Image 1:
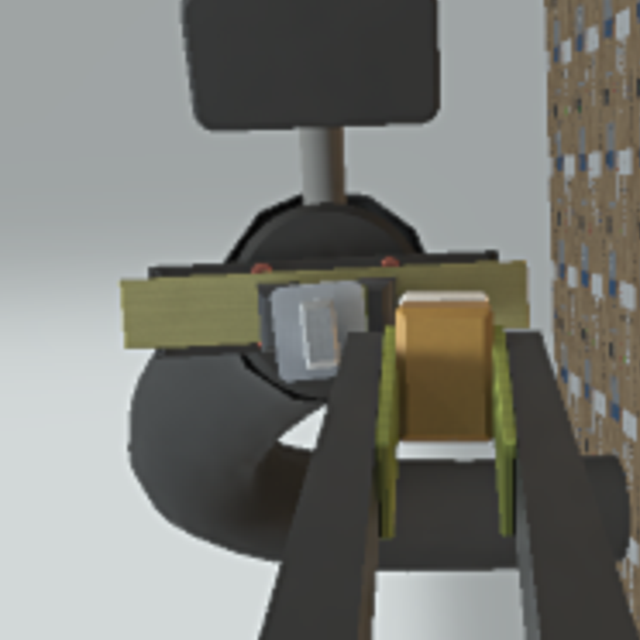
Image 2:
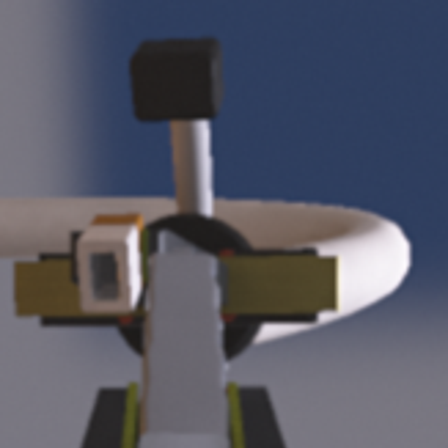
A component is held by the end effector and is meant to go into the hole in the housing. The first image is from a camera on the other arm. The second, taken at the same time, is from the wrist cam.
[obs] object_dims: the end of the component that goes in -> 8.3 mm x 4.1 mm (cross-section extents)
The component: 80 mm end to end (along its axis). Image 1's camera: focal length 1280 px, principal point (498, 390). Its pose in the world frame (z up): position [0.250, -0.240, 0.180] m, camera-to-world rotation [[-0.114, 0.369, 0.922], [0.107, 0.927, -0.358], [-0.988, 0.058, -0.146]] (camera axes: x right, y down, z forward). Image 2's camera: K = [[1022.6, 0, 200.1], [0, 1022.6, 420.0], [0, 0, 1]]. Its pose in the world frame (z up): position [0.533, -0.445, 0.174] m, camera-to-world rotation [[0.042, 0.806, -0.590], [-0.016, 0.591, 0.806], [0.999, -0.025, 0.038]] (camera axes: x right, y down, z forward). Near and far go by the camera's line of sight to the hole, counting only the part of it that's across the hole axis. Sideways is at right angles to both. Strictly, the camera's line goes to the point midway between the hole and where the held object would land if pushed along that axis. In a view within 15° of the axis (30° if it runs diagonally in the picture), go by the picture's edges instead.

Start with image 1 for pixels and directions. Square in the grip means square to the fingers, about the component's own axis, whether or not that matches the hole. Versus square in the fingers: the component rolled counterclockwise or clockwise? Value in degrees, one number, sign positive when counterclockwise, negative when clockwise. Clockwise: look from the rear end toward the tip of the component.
-2
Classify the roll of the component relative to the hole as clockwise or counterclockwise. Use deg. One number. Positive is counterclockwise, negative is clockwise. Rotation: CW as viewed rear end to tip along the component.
-5
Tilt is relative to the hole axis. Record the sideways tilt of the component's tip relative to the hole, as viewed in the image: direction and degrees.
Right, 5°
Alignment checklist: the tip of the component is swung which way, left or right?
right
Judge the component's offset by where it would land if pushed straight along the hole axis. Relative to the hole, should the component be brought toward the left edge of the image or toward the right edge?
It should be brought toward the right edge.
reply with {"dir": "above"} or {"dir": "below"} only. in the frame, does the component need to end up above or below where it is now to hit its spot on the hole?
{"dir": "below"}
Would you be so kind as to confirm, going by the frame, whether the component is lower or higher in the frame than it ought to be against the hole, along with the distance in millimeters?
Higher, 2 mm
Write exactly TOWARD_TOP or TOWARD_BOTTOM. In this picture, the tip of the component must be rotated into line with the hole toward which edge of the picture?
TOWARD_BOTTOM
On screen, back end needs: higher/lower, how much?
Higher, 3°
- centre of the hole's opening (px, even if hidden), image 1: (445, 350)
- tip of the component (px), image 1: (319, 335)
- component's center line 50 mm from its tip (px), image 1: (323, 321)
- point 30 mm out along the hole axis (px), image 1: (444, 327)
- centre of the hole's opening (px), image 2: (104, 276)
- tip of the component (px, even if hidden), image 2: (181, 265)
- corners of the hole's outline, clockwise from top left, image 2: (89, 253), (116, 252), (119, 299), (93, 300)
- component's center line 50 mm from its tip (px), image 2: (182, 373)
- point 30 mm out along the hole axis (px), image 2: (77, 326)
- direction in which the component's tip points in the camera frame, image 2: [-0.02, -0.46, 0.89]
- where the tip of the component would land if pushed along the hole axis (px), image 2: (181, 265)
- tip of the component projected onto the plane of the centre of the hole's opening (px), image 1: (319, 335)
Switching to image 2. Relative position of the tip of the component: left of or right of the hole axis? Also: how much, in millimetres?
right, 13 mm
